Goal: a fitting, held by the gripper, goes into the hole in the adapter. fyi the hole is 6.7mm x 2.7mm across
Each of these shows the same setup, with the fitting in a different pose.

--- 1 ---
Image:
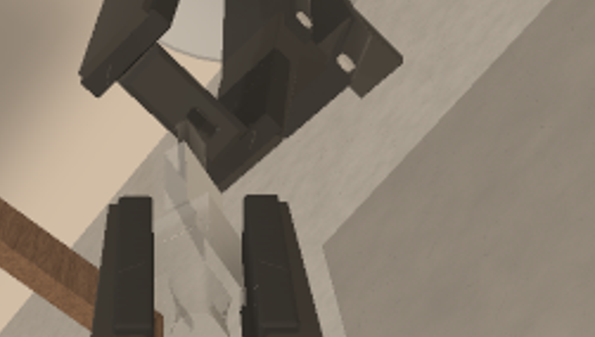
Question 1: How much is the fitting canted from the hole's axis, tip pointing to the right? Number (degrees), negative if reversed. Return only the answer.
6
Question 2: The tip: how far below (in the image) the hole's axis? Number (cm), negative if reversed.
-0.07

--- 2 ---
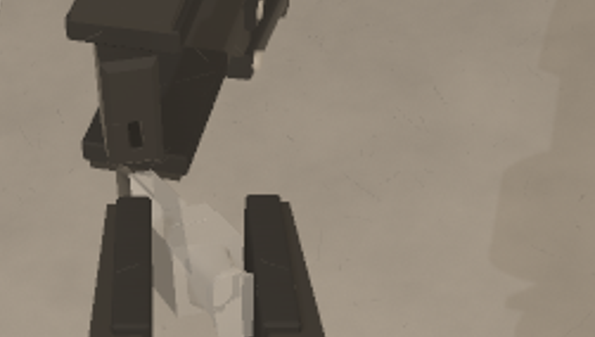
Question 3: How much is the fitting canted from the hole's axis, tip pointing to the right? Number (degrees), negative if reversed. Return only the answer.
-12
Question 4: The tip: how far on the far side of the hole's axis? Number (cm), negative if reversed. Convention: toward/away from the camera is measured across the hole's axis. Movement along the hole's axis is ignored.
-0.37

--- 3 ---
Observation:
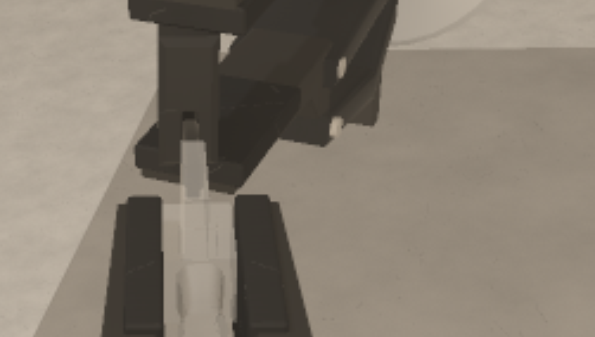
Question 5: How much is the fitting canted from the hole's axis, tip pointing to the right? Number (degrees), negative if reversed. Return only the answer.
0
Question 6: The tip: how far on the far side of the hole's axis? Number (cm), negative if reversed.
0.00

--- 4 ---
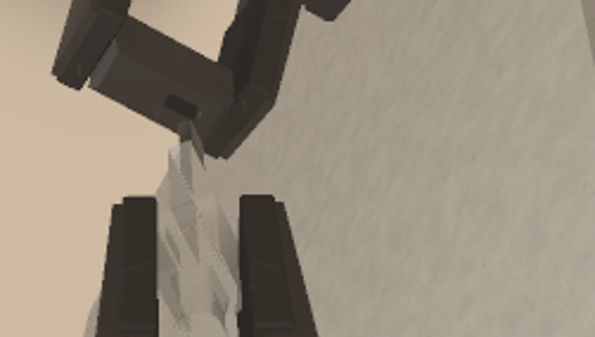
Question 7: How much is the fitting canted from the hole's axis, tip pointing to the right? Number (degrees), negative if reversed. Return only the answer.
-2
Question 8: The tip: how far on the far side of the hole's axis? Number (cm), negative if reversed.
0.09

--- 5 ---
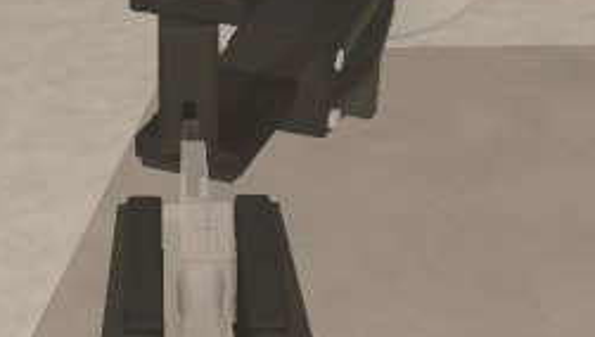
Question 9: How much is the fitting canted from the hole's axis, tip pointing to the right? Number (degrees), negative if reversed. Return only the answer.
0
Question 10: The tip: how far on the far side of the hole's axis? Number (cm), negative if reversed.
0.00

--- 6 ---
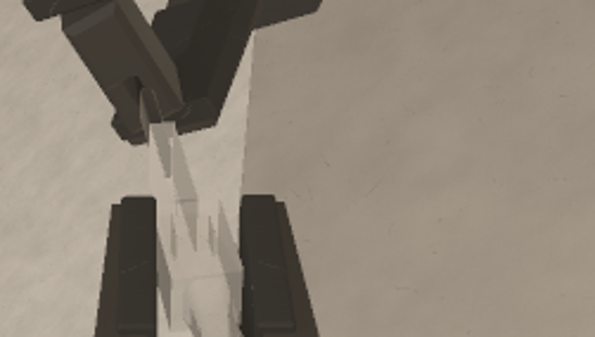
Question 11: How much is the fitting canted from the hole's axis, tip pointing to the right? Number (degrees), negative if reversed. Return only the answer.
-5
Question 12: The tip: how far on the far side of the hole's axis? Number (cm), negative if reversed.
-0.15

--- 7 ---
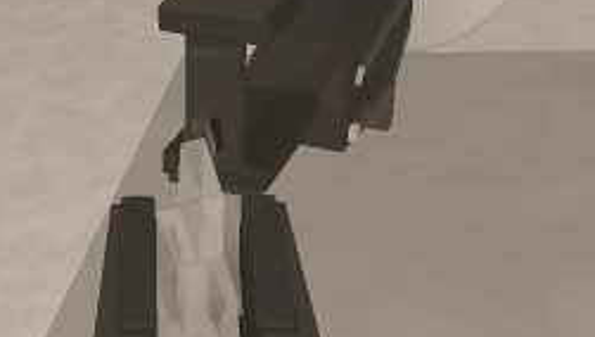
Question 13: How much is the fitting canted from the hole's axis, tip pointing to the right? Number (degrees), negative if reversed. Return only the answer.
3
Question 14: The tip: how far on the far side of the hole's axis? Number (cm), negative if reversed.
-0.64

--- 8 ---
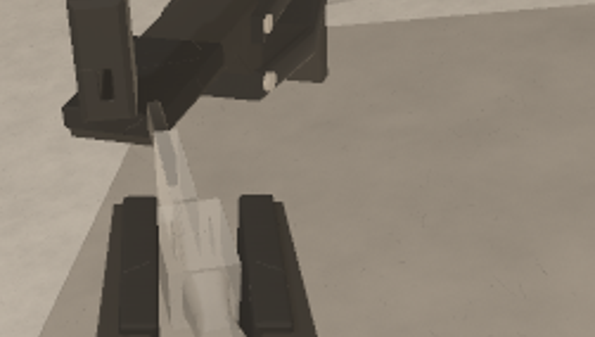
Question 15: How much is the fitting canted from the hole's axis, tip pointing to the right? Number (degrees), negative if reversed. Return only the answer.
-9
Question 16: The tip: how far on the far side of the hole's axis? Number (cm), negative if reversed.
-0.38
